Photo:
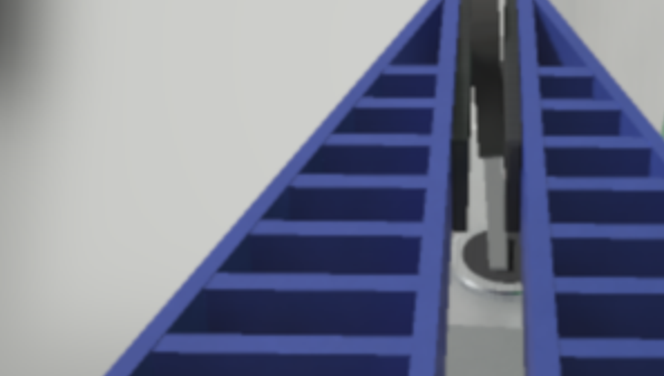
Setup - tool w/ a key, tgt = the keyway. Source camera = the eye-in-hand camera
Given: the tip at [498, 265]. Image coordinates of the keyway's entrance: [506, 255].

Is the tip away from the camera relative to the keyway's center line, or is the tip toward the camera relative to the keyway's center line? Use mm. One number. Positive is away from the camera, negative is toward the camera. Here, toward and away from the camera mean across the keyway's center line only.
-8
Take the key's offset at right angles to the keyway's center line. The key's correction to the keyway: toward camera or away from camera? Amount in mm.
Away from camera, 8 mm.
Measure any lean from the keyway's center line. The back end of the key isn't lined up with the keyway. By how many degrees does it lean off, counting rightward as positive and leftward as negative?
-5°
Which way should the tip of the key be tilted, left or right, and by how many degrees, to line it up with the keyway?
Left, 5 degrees
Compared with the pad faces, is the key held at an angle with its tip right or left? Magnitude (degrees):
right, 3°
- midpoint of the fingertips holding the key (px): [488, 32]
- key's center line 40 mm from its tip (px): [486, 29]
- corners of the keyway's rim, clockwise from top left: [497, 238], [515, 239], [515, 272], [496, 271]
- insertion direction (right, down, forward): [-0.05, 0.89, 0.46]
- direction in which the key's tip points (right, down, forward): [0.05, 0.89, 0.46]
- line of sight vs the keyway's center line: 52°
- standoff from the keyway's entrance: 4 mm
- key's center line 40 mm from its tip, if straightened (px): [514, 29]
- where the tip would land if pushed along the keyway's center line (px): [497, 286]
